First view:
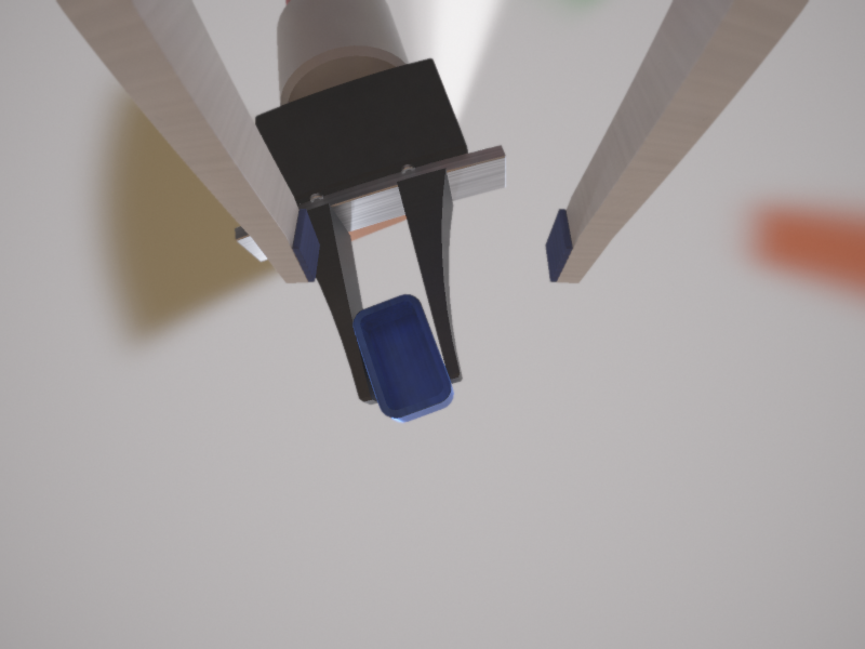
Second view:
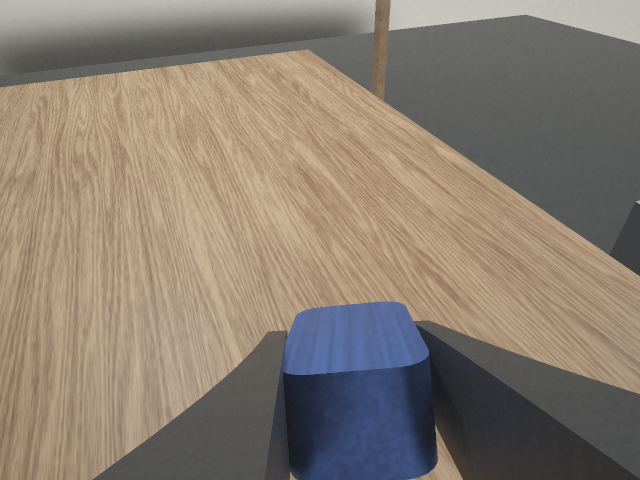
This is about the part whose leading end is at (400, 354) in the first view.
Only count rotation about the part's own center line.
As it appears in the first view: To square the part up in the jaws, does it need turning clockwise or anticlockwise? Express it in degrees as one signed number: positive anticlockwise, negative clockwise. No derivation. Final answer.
-6
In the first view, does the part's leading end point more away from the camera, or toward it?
toward
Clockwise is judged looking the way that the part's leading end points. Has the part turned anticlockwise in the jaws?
no
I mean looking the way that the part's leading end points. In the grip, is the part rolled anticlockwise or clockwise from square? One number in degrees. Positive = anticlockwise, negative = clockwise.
-6
